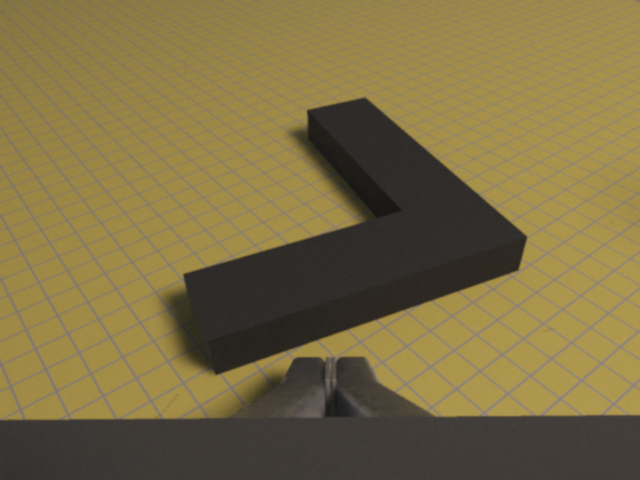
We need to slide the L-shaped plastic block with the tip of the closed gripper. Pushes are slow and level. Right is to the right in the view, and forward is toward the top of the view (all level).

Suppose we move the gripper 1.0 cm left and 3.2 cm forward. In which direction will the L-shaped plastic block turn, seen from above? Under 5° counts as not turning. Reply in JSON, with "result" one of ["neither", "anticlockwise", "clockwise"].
{"result": "clockwise"}

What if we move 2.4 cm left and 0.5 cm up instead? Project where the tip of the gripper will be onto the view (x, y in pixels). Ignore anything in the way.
(239, 365)

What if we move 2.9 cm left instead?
(222, 378)
